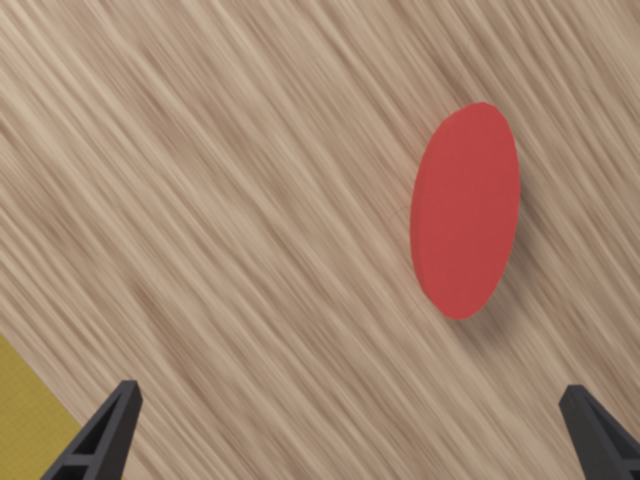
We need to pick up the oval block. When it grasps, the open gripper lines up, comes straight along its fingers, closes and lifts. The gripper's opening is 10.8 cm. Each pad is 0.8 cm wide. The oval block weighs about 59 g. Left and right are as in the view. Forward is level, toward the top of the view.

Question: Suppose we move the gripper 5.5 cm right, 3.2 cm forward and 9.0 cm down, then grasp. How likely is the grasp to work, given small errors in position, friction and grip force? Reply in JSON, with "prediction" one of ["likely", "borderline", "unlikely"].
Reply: {"prediction": "likely"}
